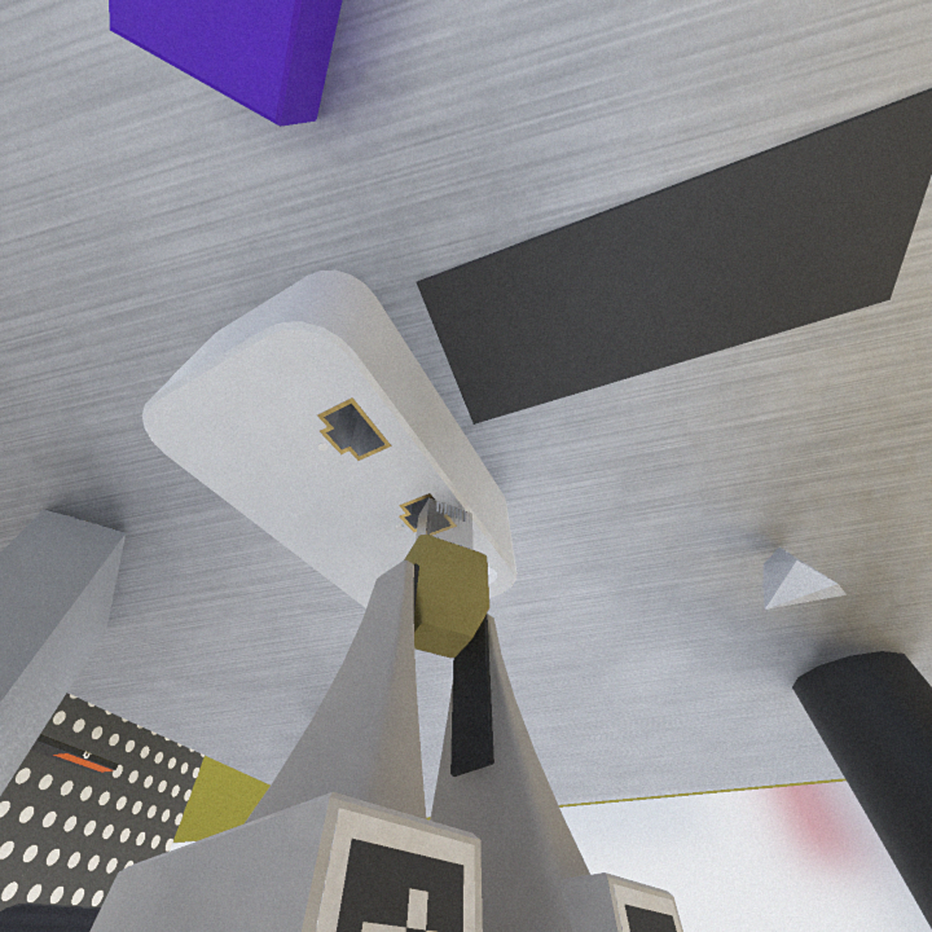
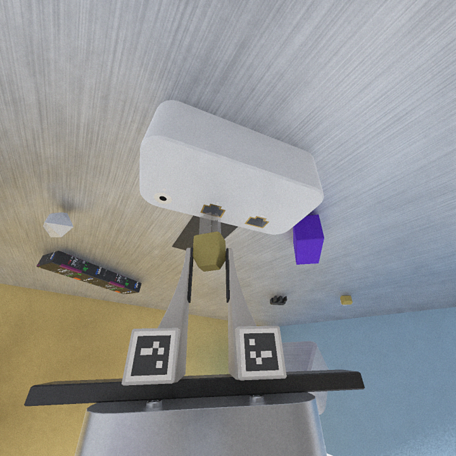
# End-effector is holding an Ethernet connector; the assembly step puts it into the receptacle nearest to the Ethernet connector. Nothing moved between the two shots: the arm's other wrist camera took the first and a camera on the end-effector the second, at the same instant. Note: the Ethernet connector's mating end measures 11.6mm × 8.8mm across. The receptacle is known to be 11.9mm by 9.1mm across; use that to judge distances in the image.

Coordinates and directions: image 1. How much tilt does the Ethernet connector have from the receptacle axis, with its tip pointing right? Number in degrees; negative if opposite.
2
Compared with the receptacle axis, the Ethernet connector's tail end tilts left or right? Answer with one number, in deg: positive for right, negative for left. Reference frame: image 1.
-2
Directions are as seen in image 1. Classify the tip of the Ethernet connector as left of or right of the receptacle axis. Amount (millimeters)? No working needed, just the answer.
Right, 4.2 mm
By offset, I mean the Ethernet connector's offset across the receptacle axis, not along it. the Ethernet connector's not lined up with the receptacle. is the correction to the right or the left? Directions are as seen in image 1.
to the left
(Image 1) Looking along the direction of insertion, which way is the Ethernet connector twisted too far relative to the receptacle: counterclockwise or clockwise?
counterclockwise
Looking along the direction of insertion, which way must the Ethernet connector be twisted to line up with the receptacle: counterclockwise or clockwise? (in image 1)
clockwise
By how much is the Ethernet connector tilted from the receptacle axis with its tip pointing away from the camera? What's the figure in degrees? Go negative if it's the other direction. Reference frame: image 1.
4
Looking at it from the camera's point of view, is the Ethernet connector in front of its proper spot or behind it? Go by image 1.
front
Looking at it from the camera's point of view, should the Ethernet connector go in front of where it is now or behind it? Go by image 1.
behind
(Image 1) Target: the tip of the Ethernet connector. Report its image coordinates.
(445,513)
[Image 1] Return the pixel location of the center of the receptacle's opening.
(428,516)
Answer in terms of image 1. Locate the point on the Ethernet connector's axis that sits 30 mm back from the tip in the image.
(439,623)
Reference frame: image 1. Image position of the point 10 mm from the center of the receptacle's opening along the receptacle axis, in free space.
(427,547)
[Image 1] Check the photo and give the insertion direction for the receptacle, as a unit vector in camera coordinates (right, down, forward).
[-0.04, -0.66, 0.75]
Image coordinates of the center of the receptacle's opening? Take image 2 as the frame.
(212,211)
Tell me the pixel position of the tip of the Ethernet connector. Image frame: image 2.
(210,217)
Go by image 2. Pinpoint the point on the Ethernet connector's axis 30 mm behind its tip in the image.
(209,261)
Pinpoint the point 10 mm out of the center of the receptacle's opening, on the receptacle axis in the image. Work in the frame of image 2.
(211,224)
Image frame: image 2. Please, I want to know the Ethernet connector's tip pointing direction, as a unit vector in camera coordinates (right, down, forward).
[-0.03, -0.85, 0.52]
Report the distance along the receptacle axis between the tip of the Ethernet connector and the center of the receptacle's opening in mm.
1.4 mm
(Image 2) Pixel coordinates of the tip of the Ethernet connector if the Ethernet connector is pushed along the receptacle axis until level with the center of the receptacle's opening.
(210,215)
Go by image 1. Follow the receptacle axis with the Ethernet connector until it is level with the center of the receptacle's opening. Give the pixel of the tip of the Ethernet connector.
(445,509)
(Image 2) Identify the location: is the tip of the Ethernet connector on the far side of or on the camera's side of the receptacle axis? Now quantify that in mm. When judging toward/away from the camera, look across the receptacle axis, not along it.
Far side, 4.8 mm
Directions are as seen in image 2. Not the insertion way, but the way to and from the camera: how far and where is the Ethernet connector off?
4.8 mm too far from the camera
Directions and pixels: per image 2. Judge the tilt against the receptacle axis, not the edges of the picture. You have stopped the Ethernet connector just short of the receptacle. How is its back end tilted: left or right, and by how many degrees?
Right, 4°
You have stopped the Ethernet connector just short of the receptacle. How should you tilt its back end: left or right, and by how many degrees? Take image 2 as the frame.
Left, 4°
